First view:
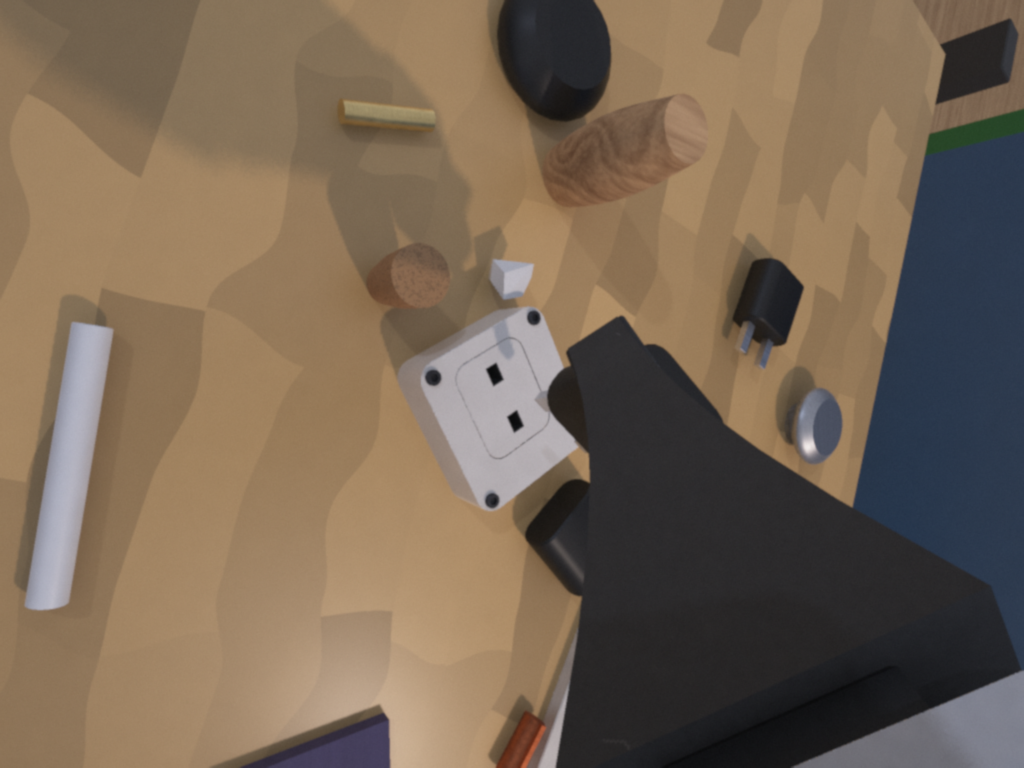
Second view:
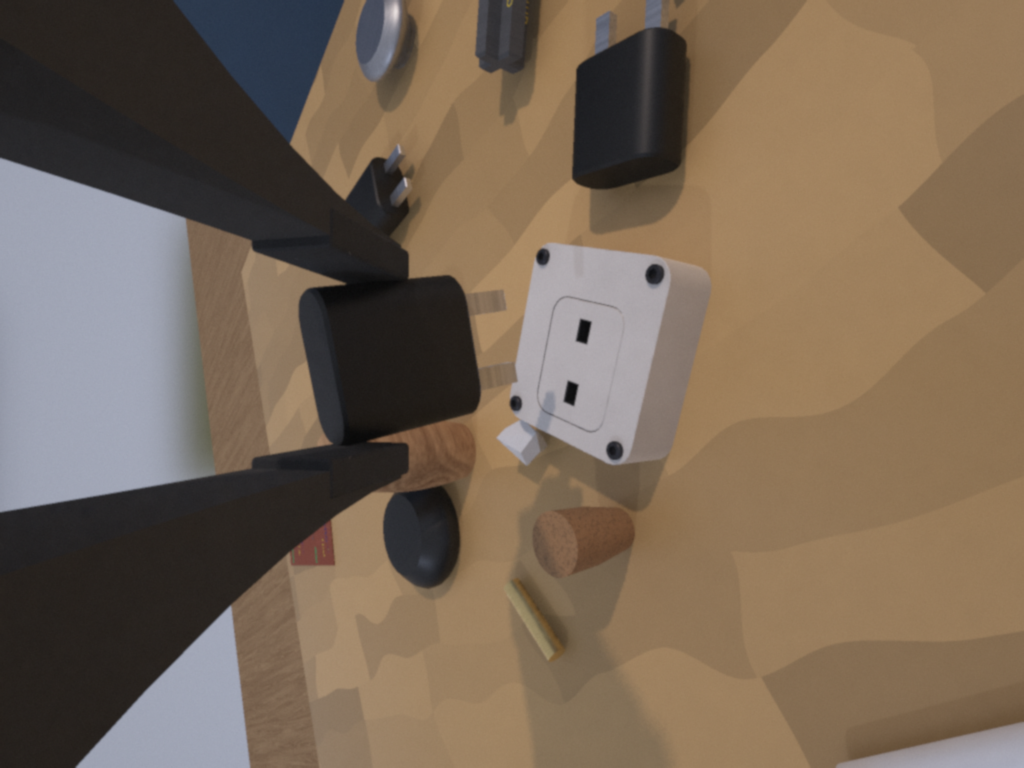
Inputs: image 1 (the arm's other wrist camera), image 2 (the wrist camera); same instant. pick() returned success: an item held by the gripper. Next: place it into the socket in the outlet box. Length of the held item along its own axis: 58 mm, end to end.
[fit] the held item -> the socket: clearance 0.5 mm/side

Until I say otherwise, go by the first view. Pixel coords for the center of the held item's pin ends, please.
[562, 423]

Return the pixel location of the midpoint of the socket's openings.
[505, 398]

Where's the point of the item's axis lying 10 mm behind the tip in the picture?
[577, 421]

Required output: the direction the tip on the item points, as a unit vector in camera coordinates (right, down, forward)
[-0.47, 0.12, 0.88]

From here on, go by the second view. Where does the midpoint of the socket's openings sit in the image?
[577, 362]

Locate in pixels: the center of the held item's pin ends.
[508, 336]

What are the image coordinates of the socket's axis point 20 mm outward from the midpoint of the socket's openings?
[533, 360]

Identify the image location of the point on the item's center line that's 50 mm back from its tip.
[352, 364]

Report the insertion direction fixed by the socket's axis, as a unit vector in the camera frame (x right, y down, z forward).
[0.77, 0.00, 0.64]

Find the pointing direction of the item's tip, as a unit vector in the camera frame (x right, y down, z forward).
[0.79, -0.20, 0.58]

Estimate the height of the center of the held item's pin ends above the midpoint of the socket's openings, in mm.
32.6 mm

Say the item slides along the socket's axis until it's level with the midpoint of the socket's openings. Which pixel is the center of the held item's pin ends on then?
[581, 342]

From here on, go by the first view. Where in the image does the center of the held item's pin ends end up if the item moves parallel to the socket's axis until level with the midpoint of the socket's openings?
[511, 414]

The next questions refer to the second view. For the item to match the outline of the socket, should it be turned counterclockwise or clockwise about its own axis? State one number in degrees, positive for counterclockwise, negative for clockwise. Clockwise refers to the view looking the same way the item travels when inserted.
-16.0

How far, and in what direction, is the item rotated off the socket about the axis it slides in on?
16.0 degrees counterclockwise

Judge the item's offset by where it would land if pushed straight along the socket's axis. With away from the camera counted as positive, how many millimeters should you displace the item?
1.6 mm

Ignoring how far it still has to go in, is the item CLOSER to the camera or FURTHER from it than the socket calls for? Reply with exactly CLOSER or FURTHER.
CLOSER

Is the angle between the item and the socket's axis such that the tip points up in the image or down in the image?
up

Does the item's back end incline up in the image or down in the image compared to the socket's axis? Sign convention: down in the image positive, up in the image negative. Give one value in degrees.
11.6

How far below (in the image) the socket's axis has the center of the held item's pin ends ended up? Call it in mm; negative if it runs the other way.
-7.2

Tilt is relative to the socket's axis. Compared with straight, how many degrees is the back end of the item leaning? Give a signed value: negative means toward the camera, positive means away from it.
+2.3°

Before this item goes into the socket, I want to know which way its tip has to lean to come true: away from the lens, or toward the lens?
Away from the lens
